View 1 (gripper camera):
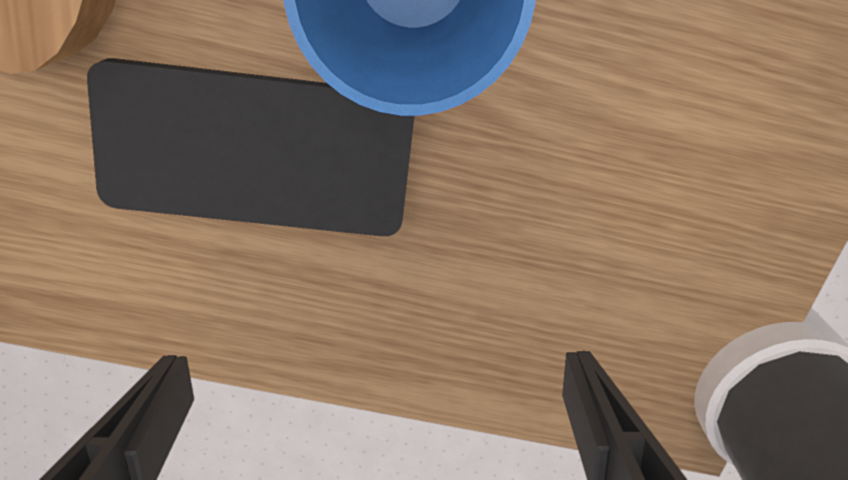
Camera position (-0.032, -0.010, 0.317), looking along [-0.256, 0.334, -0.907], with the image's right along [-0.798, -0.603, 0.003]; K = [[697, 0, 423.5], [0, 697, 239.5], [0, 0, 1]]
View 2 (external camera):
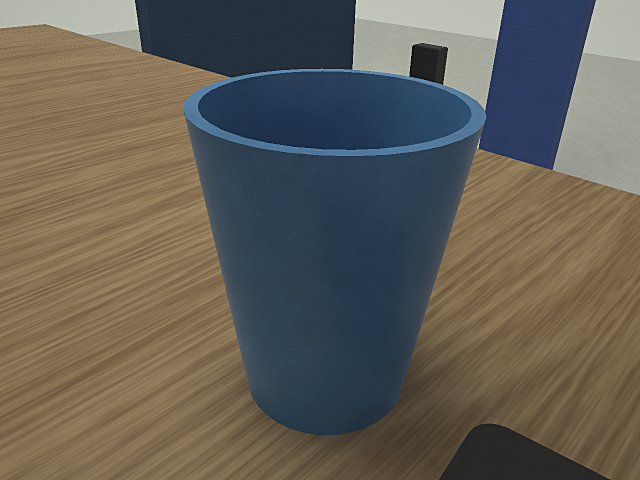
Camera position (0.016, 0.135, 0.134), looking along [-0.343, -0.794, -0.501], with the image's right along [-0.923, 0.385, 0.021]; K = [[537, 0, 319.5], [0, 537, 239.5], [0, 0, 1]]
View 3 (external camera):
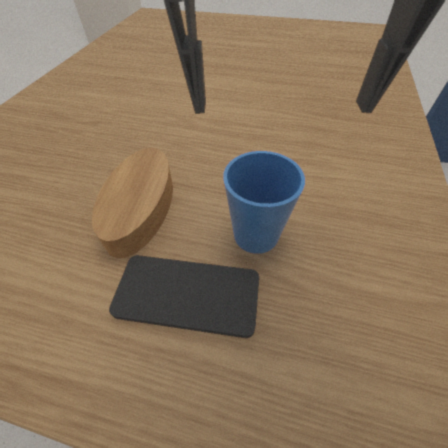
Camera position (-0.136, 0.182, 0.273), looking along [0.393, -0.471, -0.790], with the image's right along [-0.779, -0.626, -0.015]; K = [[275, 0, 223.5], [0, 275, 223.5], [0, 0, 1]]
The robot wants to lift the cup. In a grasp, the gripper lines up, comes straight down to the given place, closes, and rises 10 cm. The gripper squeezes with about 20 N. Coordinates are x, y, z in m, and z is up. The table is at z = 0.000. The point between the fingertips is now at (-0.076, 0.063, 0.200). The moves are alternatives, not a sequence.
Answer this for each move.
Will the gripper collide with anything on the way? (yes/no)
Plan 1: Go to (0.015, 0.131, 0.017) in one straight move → no
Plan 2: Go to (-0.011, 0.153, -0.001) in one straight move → yes
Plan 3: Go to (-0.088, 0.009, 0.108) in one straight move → no
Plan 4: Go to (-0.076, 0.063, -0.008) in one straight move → yes
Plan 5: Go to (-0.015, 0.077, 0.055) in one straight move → yes
